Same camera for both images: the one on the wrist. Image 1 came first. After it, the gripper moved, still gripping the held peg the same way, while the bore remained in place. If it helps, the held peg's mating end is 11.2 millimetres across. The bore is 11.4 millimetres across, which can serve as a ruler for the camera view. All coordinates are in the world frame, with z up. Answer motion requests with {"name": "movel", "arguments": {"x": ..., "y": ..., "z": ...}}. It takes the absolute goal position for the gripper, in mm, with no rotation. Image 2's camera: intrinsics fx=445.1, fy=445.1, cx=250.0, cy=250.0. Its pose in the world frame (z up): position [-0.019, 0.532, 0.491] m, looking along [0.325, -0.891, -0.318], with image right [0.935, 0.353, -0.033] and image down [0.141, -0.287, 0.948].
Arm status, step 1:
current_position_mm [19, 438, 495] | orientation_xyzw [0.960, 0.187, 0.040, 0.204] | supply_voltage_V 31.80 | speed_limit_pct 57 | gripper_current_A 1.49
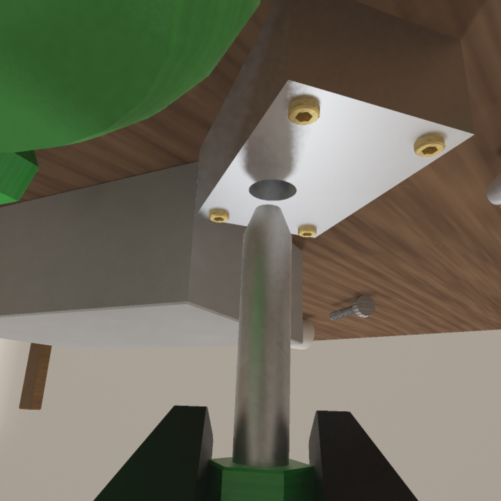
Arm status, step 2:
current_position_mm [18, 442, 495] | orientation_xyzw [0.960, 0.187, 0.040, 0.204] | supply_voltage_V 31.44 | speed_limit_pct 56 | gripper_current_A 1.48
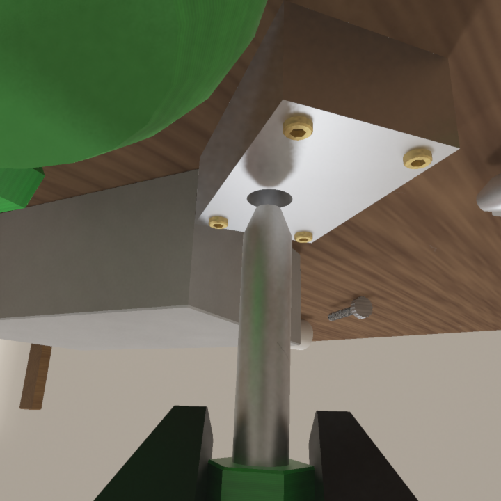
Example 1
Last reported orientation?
[0.960, 0.187, 0.040, 0.204]
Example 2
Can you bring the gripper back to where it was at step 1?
{"name": "movel", "arguments": {"x": 19, "y": 438, "z": 495}}
